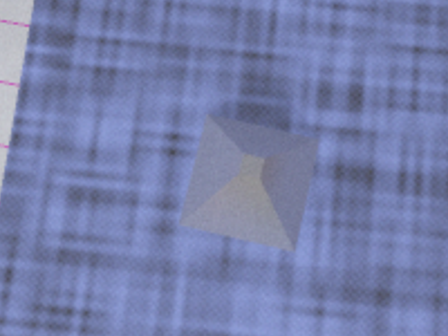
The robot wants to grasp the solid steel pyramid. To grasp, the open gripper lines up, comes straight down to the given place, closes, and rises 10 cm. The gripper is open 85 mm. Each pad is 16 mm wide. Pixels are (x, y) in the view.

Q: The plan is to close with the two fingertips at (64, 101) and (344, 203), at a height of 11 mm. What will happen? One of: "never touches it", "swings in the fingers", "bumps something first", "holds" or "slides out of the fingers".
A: slides out of the fingers
